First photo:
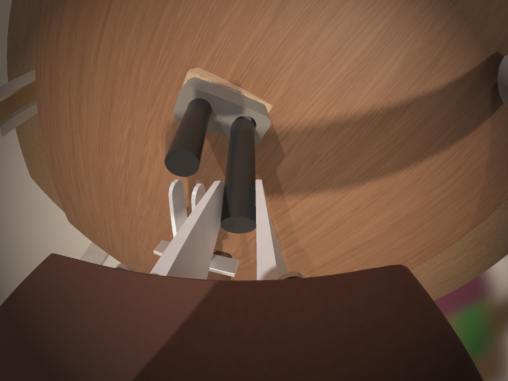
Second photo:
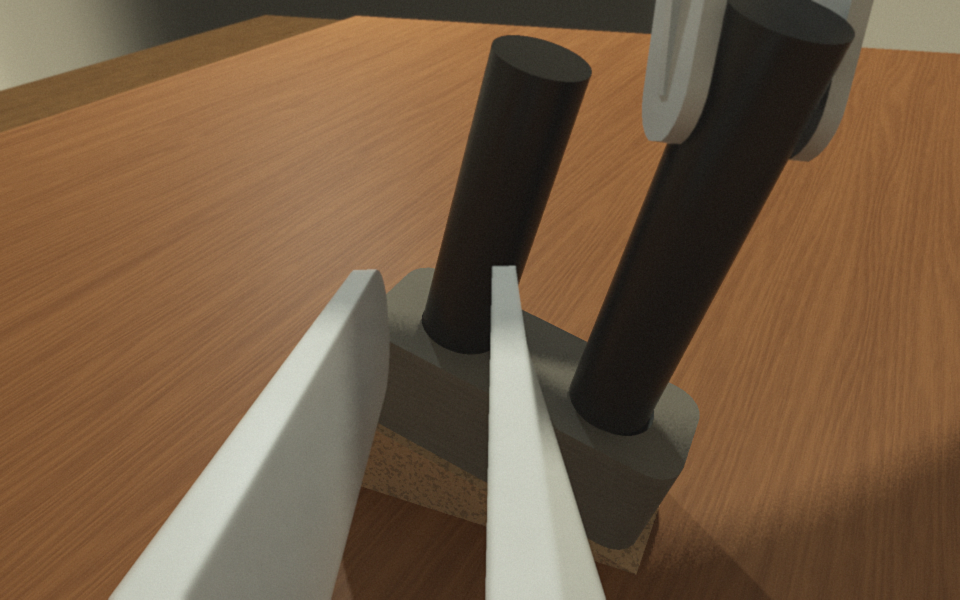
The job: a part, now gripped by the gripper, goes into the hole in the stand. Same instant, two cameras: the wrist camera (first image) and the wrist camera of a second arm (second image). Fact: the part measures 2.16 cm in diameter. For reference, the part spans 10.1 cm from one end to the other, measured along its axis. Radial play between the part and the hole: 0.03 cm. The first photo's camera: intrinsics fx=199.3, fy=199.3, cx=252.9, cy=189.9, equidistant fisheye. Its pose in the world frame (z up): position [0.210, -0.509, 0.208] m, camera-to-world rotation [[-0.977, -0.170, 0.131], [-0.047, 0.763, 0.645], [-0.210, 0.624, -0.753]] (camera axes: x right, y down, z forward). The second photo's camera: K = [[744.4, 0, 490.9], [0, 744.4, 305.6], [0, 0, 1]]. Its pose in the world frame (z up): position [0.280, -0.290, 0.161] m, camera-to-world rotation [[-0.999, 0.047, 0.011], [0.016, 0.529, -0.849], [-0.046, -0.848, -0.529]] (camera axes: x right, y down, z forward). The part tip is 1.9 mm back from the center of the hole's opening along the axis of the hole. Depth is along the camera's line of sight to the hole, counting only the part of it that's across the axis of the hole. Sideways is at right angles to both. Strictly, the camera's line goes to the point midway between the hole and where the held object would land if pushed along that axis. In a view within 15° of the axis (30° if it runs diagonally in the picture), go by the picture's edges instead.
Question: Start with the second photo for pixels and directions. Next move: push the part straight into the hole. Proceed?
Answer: Not yet. Swing the part's rear end 5° farther from the camera, pivoting on its tip. Move the part 1.1 mm right and 1.6 mm farther from the camera. Then guide it straight in.
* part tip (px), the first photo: (242, 127)
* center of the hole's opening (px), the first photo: (244, 126)
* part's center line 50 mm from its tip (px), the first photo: (240, 165)
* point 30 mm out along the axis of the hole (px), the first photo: (245, 143)
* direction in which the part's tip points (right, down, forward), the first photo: [-0.01, -0.79, 0.62]
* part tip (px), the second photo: (610, 398)
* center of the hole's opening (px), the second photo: (613, 402)
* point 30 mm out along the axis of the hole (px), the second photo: (657, 316)
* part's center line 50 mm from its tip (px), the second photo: (680, 249)
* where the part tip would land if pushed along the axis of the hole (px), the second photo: (607, 403)
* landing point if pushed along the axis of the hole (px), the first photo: (242, 126)
